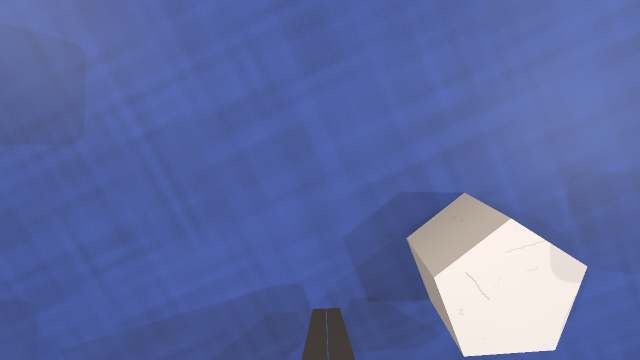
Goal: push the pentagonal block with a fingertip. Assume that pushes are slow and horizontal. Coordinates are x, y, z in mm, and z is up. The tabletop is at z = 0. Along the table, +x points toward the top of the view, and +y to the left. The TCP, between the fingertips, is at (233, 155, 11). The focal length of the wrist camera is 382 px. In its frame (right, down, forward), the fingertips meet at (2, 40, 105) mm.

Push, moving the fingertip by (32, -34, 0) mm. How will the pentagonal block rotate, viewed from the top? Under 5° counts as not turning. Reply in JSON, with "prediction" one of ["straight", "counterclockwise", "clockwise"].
{"prediction": "clockwise"}

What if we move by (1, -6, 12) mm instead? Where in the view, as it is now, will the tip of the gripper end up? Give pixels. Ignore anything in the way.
(352, 346)

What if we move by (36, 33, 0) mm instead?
(198, 198)
